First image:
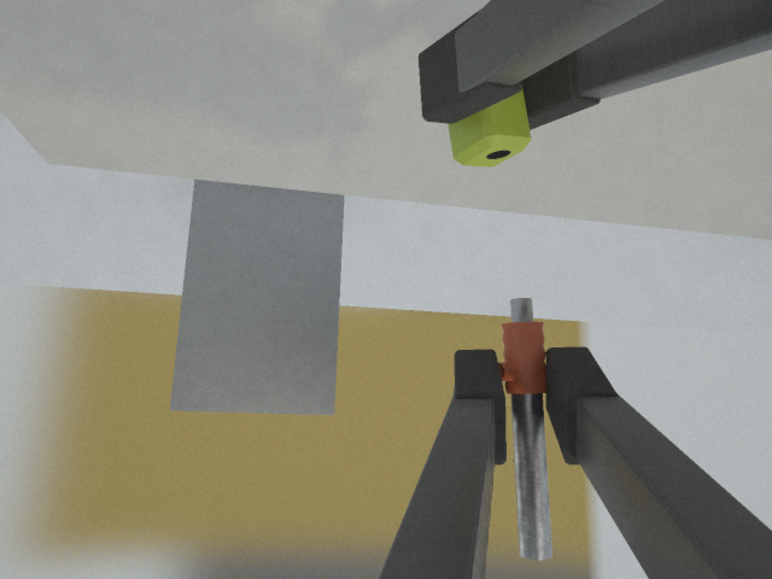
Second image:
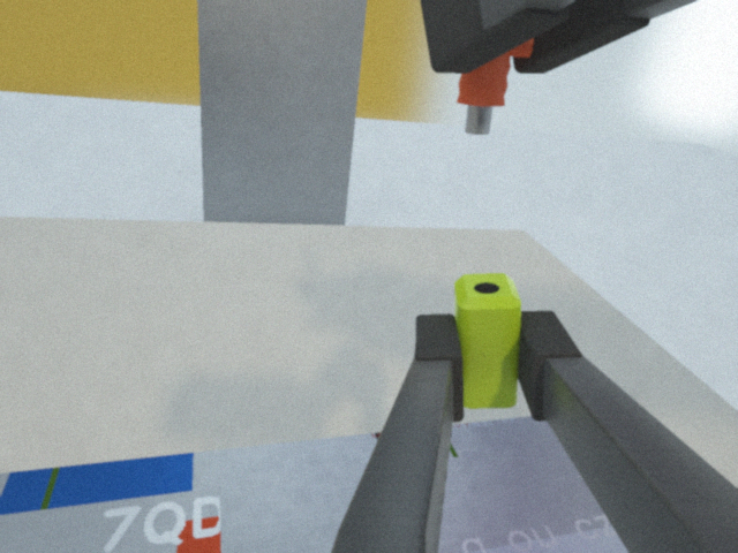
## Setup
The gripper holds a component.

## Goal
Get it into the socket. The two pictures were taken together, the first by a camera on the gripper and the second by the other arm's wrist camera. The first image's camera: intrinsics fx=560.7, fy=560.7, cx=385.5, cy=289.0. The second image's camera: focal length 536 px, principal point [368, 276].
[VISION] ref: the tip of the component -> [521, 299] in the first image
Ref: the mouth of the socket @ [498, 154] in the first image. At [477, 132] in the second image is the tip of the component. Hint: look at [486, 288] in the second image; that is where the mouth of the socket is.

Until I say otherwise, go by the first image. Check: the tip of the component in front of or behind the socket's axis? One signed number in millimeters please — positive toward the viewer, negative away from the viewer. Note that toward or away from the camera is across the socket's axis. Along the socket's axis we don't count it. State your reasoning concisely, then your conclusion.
The first image: tip at [521, 299], socket at [498, 154]
The second image: tip at [477, 132], socket at [486, 288]
Let g be the gap along the axis, d the offset away from the first image's camera, and s the offset to the right in the first image
s ≈ -0.4 mm
In the first image it looks 38.9 mm out along the axis: 0.95 g + 0.31 d = 38.9
In the second image it looks -2.7 mm across the axis (right is positive): -0.77 d - 0.64 s = -2.7
Solving: g = 39.7 mm, d = 3.8 mm
Final answer: -3.8

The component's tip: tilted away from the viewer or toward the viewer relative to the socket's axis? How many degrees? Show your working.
Tip at [521, 299]
50 mm back along its center line: [532, 491]
If it were straight, that would be at [552, 487]
The difference has a component of 3.3 px toward the viewer
At about 1.03 px/mm, that's 3.3 / 1.03 = 3.2 mm
Its tail end leans asin(3.2 / 50) = 4° that way, so its tip points away from the viewer
Final answer: Away, 4°

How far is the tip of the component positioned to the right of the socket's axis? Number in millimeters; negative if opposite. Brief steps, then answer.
Tip at [521, 299], socket at [498, 154]
Gap along the axis ≈ 39.6 mm
Pushed straight in, it lands at [497, 159]
Its miss has a component of 1.6 px to the left
Scale that way ≈ 3.73 px/mm
Offset = 1.6 / 3.73 = 0.4 mm
Final answer: -0.4

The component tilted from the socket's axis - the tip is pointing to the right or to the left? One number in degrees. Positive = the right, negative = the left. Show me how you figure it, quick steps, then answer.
Tip at [521, 299]
50 mm back along its center line: [532, 491]
If it were straight, that would be at [552, 487]
The difference has a component of 20.7 px to the left
At about 3.95 px/mm, that's 20.7 / 3.95 = 5.2 mm
Its tail end leans asin(5.2 / 50) = 6° that way, so its tip points to the right
Final answer: +6
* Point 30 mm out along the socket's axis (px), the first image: [516, 262]
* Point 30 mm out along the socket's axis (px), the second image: [488, 175]
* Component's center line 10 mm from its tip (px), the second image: [482, 88]
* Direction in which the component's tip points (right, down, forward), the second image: [-0.04, 0.91, 0.41]
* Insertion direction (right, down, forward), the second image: [0.08, 0.90, 0.43]
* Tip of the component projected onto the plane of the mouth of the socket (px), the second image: [476, 283]

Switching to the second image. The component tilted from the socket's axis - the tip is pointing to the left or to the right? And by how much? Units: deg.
Left, 7°

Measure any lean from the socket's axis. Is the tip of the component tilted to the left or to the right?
The tip is tilted to the left.
